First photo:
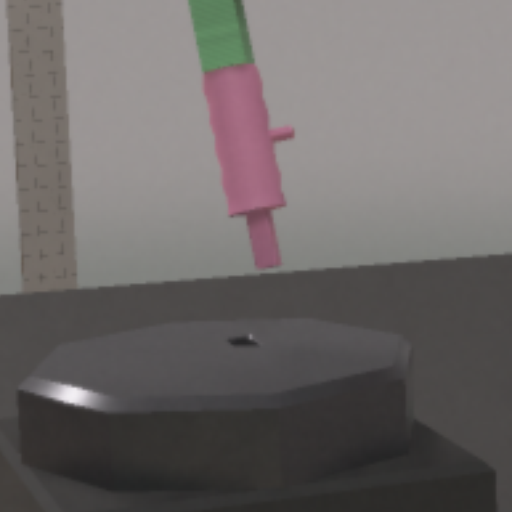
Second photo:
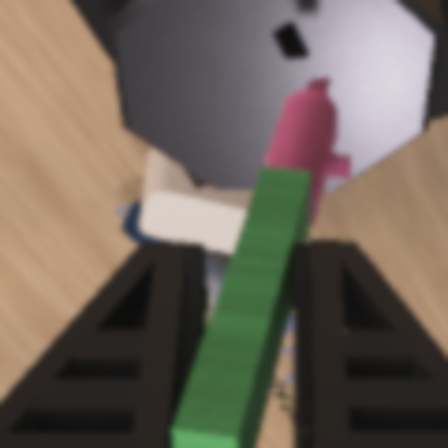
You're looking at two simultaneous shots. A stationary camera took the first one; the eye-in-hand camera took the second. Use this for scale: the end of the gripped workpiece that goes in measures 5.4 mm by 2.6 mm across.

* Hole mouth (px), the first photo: (243, 341)
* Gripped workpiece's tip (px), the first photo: (269, 267)
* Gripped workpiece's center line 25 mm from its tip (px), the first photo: (226, 53)
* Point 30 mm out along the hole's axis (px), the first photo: (231, 81)
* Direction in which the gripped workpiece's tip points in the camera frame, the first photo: [0.20, 0.98, -0.09]
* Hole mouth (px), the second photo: (290, 42)
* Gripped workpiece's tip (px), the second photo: (318, 95)
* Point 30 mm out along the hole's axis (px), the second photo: (290, 218)
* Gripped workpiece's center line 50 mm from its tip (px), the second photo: (231, 390)
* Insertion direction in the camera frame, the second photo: [-0.01, -0.76, 0.65]
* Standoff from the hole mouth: 8.7 mm
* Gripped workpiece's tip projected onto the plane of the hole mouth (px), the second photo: (317, 49)
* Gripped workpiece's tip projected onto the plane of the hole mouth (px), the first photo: (272, 342)

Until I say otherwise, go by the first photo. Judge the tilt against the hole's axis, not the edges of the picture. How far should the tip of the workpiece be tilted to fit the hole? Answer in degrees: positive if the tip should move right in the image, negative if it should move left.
-9°

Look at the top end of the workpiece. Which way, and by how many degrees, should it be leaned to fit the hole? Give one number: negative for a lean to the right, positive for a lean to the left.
-9°

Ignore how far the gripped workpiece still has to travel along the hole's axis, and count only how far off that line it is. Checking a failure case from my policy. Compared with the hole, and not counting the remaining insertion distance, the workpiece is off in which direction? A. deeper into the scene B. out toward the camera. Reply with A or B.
B

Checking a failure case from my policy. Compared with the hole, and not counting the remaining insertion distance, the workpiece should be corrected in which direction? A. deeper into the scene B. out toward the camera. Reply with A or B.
A

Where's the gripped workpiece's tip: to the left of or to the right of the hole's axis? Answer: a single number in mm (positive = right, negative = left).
+3.3

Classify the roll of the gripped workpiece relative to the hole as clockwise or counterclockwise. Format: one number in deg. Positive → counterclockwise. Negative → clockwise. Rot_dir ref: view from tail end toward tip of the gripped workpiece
-22

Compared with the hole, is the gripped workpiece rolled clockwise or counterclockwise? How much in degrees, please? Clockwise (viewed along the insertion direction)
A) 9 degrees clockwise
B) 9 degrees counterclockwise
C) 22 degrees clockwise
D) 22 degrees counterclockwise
C

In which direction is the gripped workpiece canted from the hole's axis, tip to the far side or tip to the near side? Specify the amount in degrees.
Near side, 11 degrees

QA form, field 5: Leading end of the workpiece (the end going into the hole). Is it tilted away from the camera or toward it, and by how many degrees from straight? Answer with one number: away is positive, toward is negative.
-11°
